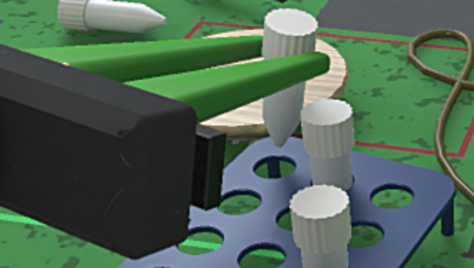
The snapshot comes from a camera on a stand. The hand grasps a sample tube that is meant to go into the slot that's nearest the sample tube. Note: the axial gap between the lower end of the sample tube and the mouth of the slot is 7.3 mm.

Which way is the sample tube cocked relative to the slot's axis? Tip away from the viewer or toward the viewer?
Away
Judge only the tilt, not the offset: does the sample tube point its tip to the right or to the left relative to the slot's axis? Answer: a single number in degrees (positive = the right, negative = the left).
-10
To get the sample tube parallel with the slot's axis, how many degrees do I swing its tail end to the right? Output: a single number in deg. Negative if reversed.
-10
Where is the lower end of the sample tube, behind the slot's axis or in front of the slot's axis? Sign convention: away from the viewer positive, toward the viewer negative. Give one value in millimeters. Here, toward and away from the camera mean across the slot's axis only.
4
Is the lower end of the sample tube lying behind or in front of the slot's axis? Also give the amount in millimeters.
Behind, 4 mm
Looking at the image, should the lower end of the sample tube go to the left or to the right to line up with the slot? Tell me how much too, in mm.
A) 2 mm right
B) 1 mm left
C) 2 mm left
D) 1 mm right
C
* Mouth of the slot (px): [274, 166]
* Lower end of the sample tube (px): [278, 144]
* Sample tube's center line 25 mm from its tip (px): [284, 88]
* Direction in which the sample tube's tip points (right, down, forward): [-0.19, 0.78, 0.59]
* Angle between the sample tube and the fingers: 75 degrees
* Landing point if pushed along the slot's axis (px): [280, 160]
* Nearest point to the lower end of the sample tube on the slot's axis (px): [272, 150]
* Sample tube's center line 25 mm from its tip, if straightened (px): [271, 85]
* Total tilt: 11 degrees
